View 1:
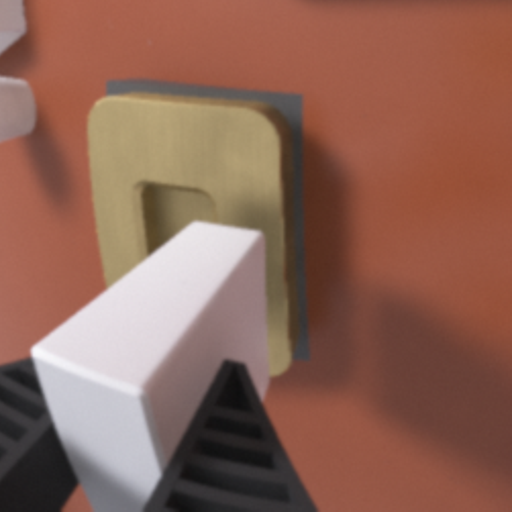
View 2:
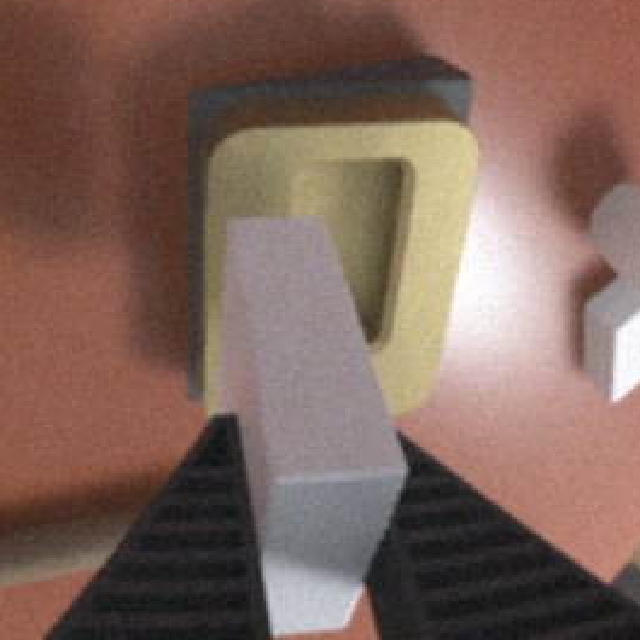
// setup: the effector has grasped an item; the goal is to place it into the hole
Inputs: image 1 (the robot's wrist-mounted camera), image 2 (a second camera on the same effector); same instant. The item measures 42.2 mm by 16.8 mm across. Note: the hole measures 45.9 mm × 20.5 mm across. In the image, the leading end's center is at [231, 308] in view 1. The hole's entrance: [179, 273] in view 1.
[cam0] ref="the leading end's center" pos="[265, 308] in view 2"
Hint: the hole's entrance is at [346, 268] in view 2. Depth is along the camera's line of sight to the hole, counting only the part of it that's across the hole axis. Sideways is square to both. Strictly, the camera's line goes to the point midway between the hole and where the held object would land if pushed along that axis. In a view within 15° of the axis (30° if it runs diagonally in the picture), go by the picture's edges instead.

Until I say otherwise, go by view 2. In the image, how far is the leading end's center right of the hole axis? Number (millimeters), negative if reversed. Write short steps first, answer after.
Leading end at [265, 308], hole at [346, 268]
Gap along the axis ≈ 11.8 mm
Pushed straight in, it lands at [257, 272]
Its miss has a component of 86.7 px left
Scale that way ≈ 5.02 px/mm
Offset = 86.7 / 5.02 = 17.3 mm
So: -17.3
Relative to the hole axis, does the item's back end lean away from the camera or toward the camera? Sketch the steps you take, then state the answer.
Leading end at [265, 308]
50 mm back along its center line: [308, 530]
If it were straight, that would be at [312, 522]
The difference has a component of 7.6 px away from the camera
At about 3.96 px/mm, that's 7.6 / 3.96 = 1.9 mm
Its back end leans asin(1.9 / 50) = 2° that way, so its leading end points toward the camera
So: away
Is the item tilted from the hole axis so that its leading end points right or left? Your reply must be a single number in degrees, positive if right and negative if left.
1
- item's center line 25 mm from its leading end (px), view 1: [193, 367]
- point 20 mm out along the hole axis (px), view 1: [145, 309]
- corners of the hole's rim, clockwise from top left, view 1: [136, 186], [208, 196], [225, 348], [157, 334]
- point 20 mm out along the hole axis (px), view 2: [371, 330]
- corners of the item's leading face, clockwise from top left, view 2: [232, 219], [319, 217], [293, 383], [218, 385]
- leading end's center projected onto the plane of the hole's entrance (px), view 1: [245, 284]
